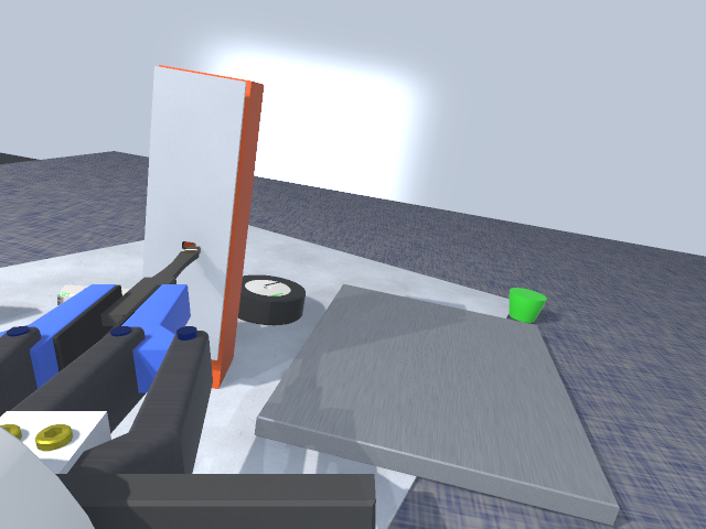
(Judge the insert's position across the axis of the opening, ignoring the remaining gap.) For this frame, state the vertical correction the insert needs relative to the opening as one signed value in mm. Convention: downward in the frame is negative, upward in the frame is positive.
+1.4 mm
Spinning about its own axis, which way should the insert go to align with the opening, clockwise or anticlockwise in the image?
It should go clockwise.
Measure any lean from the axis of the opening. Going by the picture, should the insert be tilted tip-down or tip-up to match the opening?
tip-down
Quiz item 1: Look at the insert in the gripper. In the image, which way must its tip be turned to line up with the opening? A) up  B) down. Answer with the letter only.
B
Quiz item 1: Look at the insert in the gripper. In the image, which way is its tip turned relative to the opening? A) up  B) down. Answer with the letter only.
A
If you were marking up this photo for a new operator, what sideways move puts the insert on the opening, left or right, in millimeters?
Left, 2.4 mm
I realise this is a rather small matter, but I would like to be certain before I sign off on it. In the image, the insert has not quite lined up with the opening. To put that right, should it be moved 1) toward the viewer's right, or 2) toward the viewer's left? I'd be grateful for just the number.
2
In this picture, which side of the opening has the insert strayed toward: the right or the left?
It has strayed toward the right.
